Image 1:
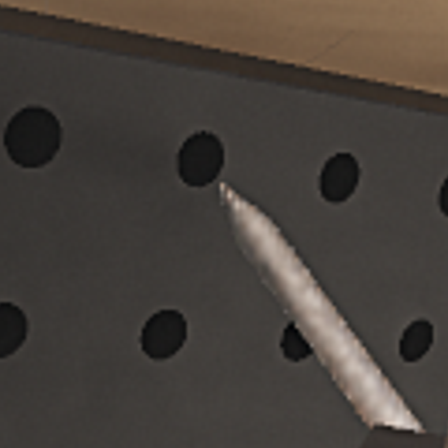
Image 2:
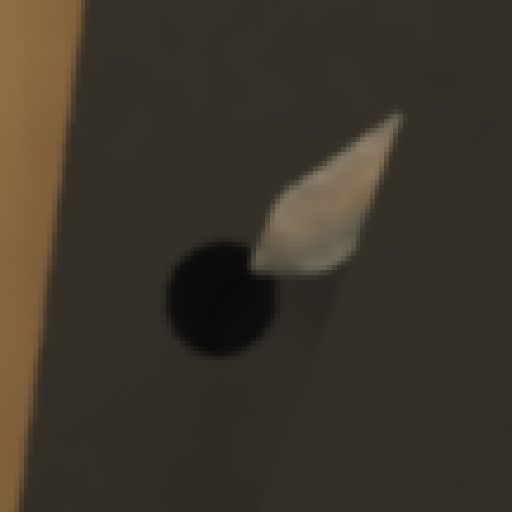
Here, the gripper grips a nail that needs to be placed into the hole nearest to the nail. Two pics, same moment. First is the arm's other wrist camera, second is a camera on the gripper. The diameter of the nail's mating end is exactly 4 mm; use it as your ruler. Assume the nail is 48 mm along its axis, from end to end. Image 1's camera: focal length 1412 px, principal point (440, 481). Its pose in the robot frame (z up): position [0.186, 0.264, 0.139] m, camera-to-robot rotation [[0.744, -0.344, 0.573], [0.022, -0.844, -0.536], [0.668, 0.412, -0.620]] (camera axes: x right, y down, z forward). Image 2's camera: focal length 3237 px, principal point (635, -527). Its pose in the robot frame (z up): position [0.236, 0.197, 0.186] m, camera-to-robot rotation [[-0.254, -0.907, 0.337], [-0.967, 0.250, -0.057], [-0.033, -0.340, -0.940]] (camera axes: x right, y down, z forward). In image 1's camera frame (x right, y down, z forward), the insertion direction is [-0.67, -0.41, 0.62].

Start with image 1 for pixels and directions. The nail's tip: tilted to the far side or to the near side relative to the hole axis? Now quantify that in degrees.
Near side, 22.9 degrees

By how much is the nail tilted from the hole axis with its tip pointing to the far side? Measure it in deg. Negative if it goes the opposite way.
-22.9

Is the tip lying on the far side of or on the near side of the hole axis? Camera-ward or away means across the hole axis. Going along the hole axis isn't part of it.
Far side

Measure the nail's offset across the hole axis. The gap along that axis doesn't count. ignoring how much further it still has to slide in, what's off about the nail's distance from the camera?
it's too far

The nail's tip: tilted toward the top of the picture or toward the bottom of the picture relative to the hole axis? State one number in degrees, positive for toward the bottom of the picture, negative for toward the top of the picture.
-25.9

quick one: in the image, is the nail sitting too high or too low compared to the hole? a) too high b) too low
b

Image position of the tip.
(220, 185)

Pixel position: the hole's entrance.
(200, 159)

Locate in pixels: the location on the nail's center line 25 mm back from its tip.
(366, 387)

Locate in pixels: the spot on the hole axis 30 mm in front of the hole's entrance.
(403, 257)

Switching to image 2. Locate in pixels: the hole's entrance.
(221, 298)

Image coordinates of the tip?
(256, 265)

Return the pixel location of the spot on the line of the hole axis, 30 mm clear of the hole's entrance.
(104, 221)

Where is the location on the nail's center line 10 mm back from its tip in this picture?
(348, 203)

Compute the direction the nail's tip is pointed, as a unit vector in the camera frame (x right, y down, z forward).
[-0.50, 0.46, 0.73]

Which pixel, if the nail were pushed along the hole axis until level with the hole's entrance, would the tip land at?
(262, 269)

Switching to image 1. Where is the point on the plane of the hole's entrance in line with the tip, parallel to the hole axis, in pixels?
(209, 179)
